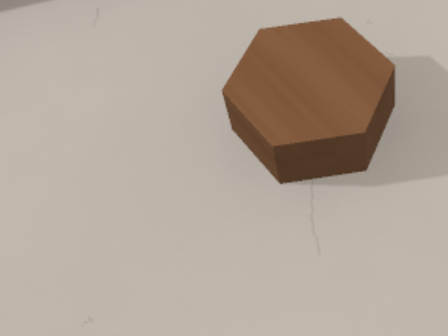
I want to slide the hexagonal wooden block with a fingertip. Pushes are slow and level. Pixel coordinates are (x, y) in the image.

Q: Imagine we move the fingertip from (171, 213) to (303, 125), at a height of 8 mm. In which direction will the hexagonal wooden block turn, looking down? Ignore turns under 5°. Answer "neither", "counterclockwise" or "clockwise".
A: counterclockwise
